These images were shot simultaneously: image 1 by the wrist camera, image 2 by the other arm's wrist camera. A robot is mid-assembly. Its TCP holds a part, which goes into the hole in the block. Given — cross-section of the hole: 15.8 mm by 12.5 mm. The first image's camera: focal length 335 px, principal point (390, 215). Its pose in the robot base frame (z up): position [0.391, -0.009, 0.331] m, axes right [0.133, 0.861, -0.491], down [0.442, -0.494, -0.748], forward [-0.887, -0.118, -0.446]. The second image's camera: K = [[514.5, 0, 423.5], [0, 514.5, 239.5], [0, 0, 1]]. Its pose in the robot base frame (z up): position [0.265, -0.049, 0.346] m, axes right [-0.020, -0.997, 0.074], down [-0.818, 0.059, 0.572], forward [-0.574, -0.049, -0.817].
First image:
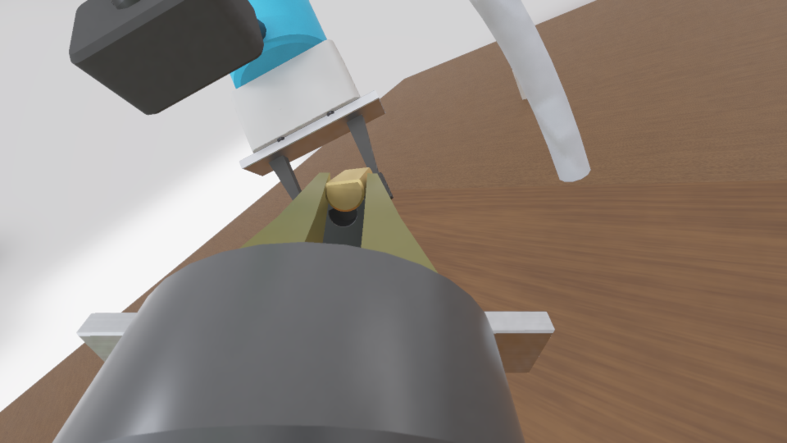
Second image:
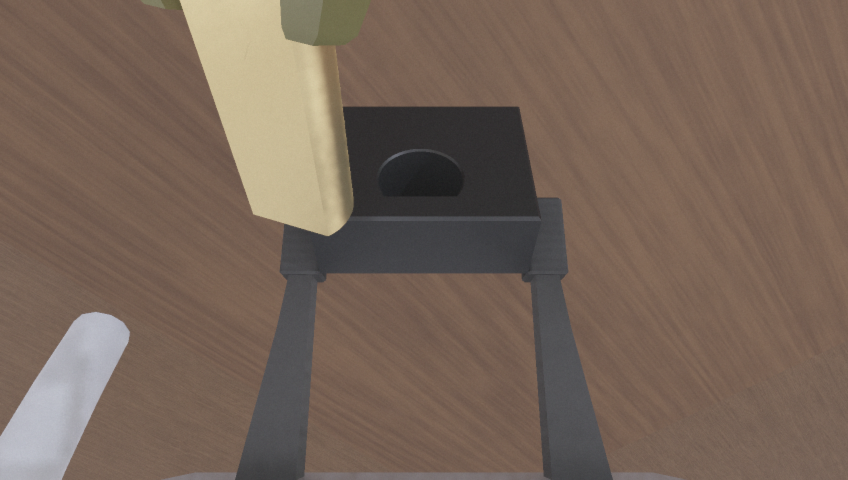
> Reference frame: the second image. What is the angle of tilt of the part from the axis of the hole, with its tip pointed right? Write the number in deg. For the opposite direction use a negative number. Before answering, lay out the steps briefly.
Tip at (304, 209)
30 mm back along its center line: (263, 28)
If it were straight, that would be at (258, 28)
The difference has a component of 5.8 px right
At about 8.98 px/mm, that's 5.8 / 8.98 = 0.6 mm
Its back end leans asin(0.6 / 30) = 1° that way, so its tip points left
=> -1
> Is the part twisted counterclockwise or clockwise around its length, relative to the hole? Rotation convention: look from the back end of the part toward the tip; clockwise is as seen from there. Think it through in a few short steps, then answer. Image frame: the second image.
Across its tip, its midline runs from (267, 198) to (344, 220)
Matched to the hole, that would run from (261, 208) to (347, 209)
So it's rolled about 19° clockwise
=> Clockwise
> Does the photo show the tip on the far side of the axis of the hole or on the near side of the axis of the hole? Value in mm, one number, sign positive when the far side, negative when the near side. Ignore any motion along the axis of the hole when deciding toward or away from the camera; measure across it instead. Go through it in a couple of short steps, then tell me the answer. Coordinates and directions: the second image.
The second image: tip at (304, 209), hole at (420, 177)
The first image: tip at (358, 176), hole at (342, 213)
Let g be the gap along the axis, d the offset away from the second image's camera, and s the offset to the right in the second image
s ≈ -20.3 mm
In the second image it looks -4.9 mm out along the axis: 0.73 g + 0.68 d + 0.1 s = -4.9
In the first image it looks -3.2 mm across the axis (right is positive): 0.93 d - 0.38 s = -3.2
Solving: g = 7.0 mm, d = -11.7 mm
=> -11.7
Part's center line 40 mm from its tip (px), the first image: (347, 189)
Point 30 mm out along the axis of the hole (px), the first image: (334, 227)
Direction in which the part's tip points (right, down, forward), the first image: [0.02, -0.24, 0.97]
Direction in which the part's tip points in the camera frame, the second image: [-0.02, 0.64, 0.77]
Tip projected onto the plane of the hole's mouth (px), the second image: (312, 237)
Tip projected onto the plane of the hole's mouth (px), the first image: (359, 175)
